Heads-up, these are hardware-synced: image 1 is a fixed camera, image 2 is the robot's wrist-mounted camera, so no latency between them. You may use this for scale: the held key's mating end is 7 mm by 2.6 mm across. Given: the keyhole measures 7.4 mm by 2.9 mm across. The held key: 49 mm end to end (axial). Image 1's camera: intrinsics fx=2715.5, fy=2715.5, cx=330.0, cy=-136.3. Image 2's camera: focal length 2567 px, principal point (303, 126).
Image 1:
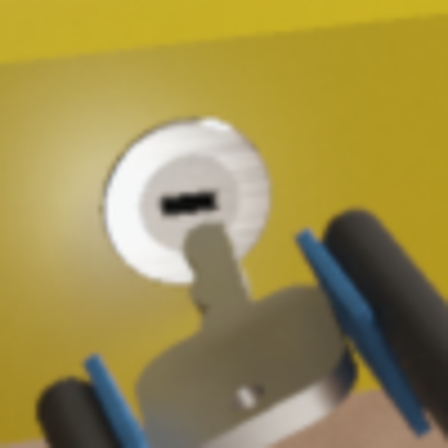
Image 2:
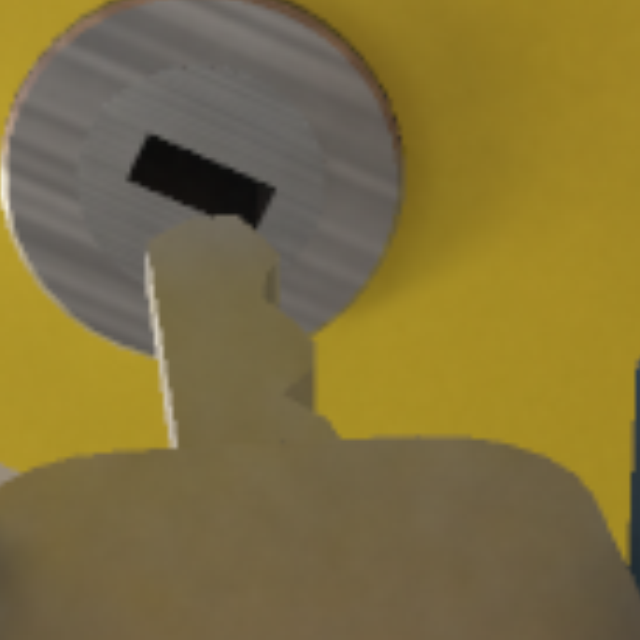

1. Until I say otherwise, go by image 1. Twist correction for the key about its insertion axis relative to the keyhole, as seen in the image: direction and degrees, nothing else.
clockwise 24.9°
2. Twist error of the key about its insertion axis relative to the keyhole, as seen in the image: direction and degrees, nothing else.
counterclockwise 24.9°
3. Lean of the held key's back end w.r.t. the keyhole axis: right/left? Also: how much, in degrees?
Left, 6.0°
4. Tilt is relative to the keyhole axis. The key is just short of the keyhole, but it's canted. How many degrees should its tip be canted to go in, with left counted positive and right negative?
+6.0°
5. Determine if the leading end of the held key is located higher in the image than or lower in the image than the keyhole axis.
Lower
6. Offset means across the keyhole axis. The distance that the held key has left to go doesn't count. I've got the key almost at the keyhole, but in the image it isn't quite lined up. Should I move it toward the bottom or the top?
top
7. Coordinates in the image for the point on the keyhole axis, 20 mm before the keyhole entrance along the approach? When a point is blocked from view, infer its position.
(228, 260)
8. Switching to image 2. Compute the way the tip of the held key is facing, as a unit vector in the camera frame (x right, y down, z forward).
[-0.11, -0.33, 0.94]
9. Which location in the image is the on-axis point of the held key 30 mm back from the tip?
(279, 530)
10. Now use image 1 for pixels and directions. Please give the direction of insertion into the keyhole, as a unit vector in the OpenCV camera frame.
[-0.28, -0.22, 0.94]
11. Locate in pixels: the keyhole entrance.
(189, 203)
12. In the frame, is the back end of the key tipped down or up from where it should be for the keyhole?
down
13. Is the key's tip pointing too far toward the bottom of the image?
No
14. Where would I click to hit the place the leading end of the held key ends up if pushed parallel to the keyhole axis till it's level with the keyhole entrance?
(183, 210)
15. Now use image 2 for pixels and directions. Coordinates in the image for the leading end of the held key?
(214, 240)
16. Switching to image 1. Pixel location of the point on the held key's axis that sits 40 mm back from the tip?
(247, 389)
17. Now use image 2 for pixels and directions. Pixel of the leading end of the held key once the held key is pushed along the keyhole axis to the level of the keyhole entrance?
(221, 177)
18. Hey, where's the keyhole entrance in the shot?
(201, 183)
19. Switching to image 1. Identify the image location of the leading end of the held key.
(199, 234)
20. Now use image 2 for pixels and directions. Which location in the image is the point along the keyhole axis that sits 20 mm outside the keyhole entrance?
(181, 343)
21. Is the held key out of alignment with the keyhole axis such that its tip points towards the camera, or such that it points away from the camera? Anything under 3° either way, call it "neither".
neither
